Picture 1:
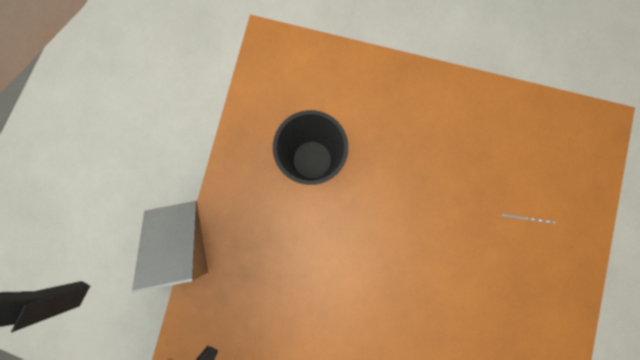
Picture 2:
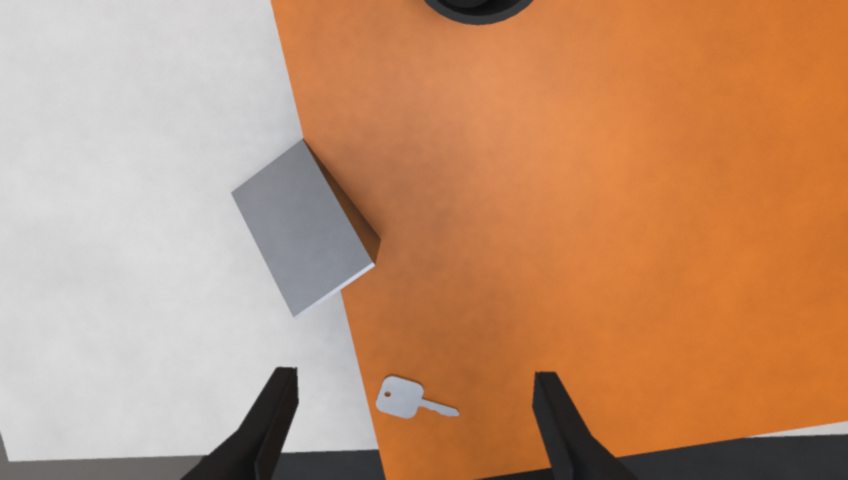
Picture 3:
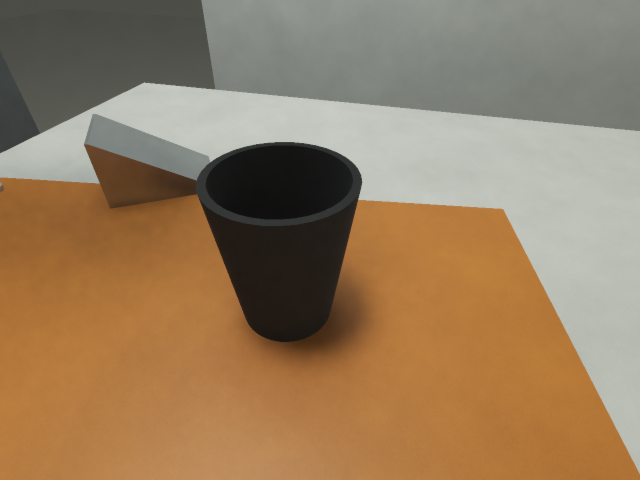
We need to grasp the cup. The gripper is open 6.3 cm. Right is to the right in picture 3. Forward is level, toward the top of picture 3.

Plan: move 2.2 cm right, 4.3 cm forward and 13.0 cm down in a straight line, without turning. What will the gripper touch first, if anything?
Nothing
